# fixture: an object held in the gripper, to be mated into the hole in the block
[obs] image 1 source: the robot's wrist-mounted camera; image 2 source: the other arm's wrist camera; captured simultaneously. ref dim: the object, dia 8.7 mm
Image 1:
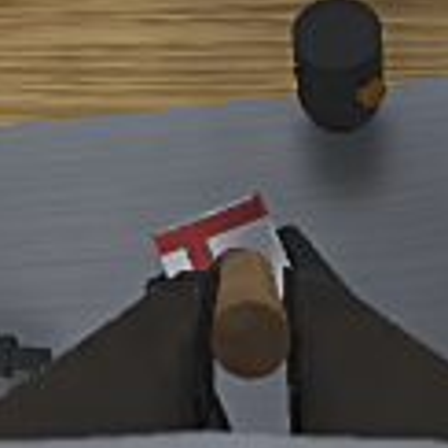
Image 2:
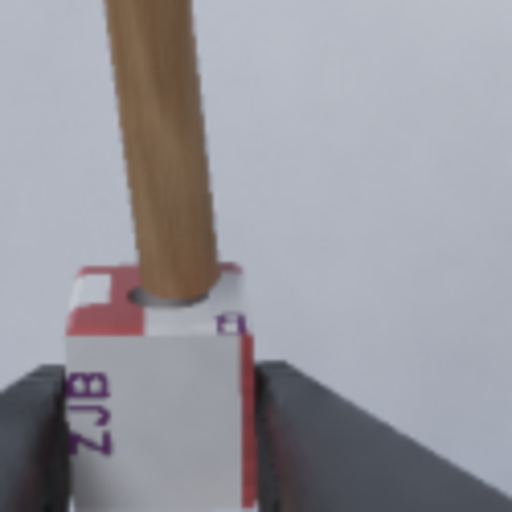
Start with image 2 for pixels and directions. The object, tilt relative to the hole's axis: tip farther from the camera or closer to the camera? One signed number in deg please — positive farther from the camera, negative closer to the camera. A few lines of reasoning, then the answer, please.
If it were straight, the object would be seen about 71° from end-on
It's seen about 57° from end-on
Its rear end leans 71 - 57 = 14° closer to the camera, so its tip points farther from the camera
Final answer: 14
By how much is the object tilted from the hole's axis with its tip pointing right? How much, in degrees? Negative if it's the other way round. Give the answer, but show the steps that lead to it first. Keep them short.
Tip at (180, 277)
30 mm back along its center line: (150, 24)
If it were straight, that would be at (174, 3)
The difference has a component of 23.9 px left
At about 9.86 px/mm, that's 23.9 / 9.86 = 2.4 mm
Its rear end leans asin(2.4 / 30) = 5° that way, so its tip points right
Final answer: 5
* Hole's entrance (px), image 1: (236, 274)
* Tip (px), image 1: (247, 275)
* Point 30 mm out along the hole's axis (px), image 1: (231, 239)
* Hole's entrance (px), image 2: (168, 295)
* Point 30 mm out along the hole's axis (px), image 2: (161, 25)
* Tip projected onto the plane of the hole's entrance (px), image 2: (180, 299)
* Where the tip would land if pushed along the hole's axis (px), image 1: (247, 278)
